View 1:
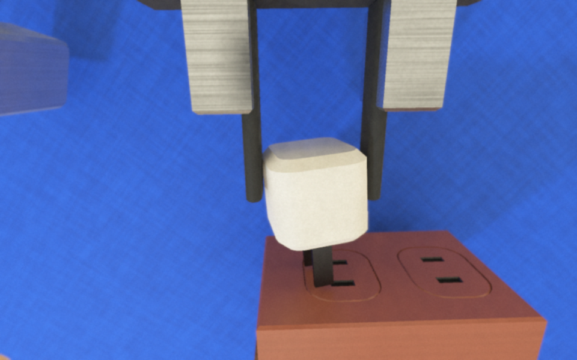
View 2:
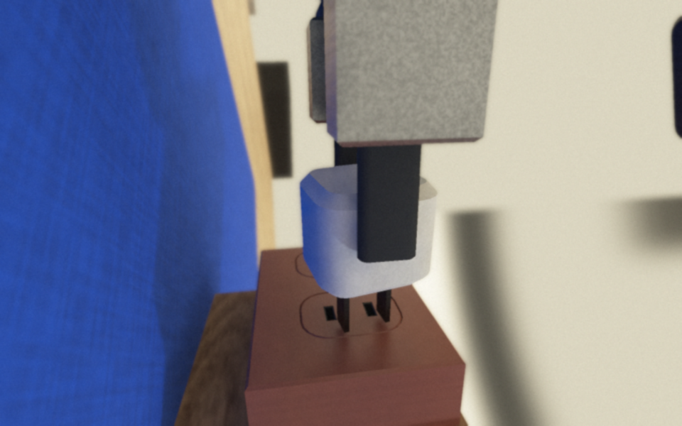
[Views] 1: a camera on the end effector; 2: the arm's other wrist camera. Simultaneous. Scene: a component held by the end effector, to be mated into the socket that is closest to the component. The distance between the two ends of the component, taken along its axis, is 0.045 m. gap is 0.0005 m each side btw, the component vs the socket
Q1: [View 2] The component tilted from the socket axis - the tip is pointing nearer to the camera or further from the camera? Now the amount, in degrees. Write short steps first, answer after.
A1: If it were straight, the component would be seen about 55° from end-on
It's seen about 51° from end-on
Its tail end leans 55 - 51 = 4° nearer to the camera, so its tip points further from the camera
Answer: 4° further
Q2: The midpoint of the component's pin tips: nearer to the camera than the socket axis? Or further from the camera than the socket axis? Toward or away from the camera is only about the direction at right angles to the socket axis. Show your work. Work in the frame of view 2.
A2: View 2: tip at x=363, y=321, socket at x=349, y=311
View 1: tip at x=318, y=274, socket at x=339, y=272
Let g be the gap along the axis, d the offset away from view 2's camera, and s the offset to the right in view 2
s ≈ 4.1 mm
In view 2 it looks -3.0 mm out along the axis: 0.83 g + 0.55 d - 0.01 s = -3.0
In view 1 it looks -7.1 mm across the axis (right is positive): 1.0 d = -7.1
Solving: g = 1.1 mm, d = -7.1 mm
Answer: nearer
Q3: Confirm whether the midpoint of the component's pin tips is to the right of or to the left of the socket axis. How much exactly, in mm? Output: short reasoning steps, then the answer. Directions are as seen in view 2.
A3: Tip at x=363, y=321, socket at x=349, y=311
Gap along the axis ≈ 1.1 mm
Pushed straight in, it lands at x=363, y=324
Its miss has a component of 13.4 px to the right
Scale that way ≈ 3.29 px/mm
Offset = 13.4 / 3.29 = 4.1 mm
Answer: 4.1 mm right
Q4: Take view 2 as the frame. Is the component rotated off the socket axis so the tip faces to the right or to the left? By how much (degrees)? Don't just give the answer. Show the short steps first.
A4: Tip at x=363, y=321
10 mm back along its center line: x=363, y=292
If it were straight, that would be at x=363, y=291
The difference has a component of 0.4 px to the right
At about 3.51 px/mm, that's 0.4 / 3.51 = 0.1 mm
Its tail end leans asin(0.1 / 10) = 1° that way, so its tip points to the left
Answer: 1° left
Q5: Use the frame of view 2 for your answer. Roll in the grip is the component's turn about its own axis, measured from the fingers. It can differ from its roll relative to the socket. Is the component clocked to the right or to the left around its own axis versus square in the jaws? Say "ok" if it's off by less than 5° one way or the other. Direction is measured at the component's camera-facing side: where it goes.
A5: right
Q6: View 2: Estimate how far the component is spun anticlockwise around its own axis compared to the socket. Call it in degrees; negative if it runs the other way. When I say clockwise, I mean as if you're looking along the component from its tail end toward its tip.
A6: 11
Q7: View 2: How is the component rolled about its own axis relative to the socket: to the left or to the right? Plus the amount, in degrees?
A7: 11° right
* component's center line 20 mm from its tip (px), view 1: x=314, y=221
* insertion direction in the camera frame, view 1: [0.03, 0.95, 0.30]
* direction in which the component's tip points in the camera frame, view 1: [0.09, 0.95, 0.30]
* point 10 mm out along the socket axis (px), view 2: x=349, y=282
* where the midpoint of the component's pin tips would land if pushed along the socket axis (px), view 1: x=318, y=277
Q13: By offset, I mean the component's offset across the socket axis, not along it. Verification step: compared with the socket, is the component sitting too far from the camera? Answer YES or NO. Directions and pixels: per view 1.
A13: NO
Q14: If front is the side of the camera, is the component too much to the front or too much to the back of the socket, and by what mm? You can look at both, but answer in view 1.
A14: Too much to the front, 3.8 mm.
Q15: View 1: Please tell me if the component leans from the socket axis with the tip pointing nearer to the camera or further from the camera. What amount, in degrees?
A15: 1° further
